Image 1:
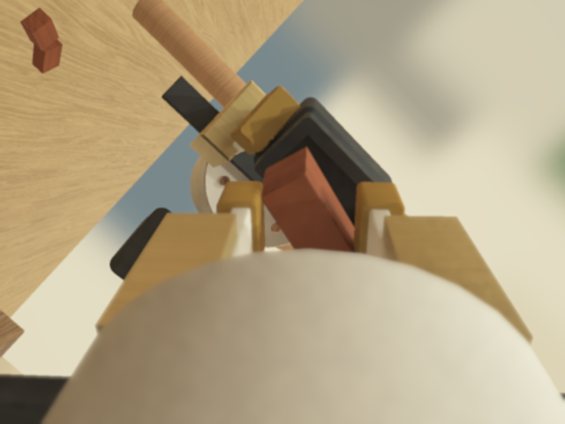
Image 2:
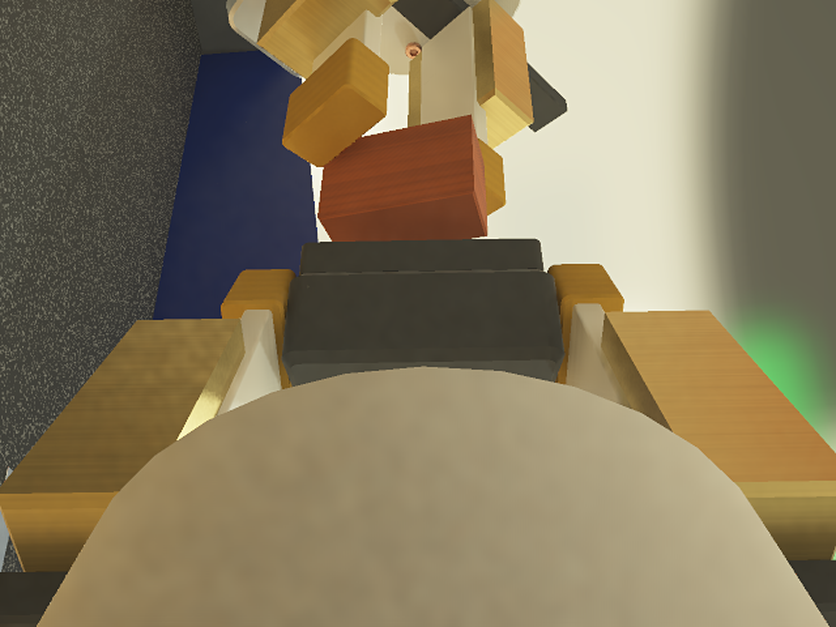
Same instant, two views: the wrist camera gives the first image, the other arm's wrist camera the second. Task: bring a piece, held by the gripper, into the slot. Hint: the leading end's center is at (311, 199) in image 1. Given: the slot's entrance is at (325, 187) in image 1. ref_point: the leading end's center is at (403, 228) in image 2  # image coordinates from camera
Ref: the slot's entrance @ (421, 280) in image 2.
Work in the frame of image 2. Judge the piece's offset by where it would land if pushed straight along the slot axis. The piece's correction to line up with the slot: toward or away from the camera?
Away
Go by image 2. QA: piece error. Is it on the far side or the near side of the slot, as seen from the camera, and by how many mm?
Near side, 2 mm
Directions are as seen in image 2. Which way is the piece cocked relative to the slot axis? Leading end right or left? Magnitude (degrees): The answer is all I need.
1 degree left
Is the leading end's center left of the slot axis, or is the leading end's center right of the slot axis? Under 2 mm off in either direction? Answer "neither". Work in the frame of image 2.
left
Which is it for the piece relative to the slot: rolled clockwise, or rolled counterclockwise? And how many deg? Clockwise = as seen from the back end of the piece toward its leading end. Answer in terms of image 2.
15 degrees clockwise
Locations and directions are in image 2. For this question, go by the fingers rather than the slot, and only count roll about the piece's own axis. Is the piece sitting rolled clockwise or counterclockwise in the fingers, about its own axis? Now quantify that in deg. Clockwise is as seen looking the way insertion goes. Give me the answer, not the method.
30 degrees counterclockwise
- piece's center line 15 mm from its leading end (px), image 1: (311, 221)
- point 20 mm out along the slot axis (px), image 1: (325, 214)
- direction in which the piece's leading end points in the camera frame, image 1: [0.06, -0.44, 0.90]
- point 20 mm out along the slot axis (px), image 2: (420, 200)
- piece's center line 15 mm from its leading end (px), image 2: (405, 172)
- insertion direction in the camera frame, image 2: [0.01, 0.86, -0.52]
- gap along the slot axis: 1.1 cm
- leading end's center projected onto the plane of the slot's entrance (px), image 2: (403, 273)
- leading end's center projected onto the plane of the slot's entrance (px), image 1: (312, 185)
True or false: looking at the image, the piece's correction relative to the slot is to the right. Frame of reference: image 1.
True
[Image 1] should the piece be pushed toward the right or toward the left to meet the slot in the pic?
toward the right
